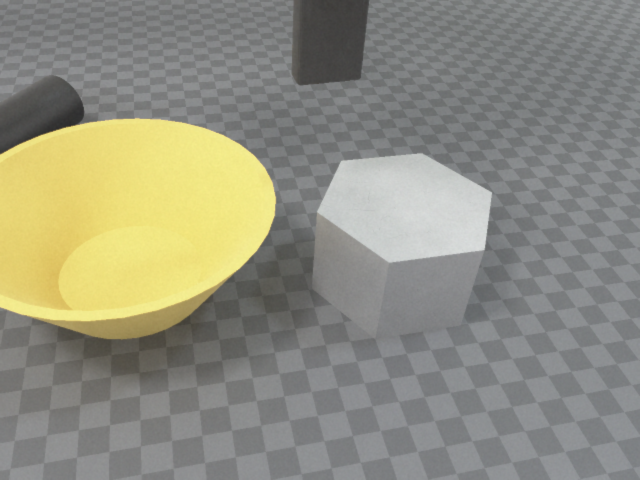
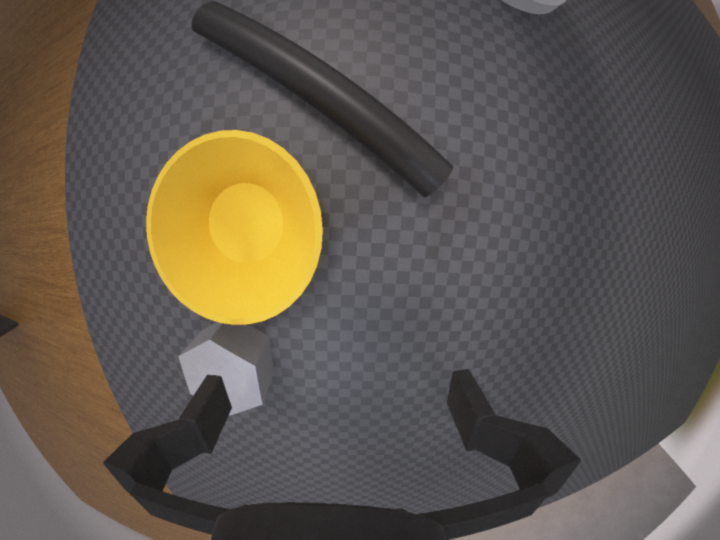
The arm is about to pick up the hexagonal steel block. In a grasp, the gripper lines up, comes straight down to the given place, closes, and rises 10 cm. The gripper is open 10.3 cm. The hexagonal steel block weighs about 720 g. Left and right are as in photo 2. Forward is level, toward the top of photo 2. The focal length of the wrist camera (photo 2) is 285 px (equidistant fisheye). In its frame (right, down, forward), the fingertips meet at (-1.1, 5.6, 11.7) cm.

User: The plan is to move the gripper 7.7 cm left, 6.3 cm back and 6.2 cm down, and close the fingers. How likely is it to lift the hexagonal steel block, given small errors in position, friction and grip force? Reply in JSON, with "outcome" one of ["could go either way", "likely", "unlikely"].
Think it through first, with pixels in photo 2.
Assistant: Open fingertips: (187, 393) and (307, 402)
Their height above the table: 1.1 cm
Way in: clear.
The fingers overlap it by 2.5 cm from their tips.
They only catch its edge, so the first finger pushes it aside.
Answer: {"outcome": "unlikely"}

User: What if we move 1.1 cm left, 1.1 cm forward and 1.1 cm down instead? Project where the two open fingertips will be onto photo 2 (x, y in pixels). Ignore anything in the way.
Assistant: (210, 359) and (423, 358)

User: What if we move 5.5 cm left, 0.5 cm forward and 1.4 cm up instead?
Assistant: (123, 385) and (324, 408)

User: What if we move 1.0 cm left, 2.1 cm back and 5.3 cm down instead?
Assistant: (248, 365) and (405, 362)

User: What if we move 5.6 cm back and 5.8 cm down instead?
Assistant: (271, 399) and (413, 396)
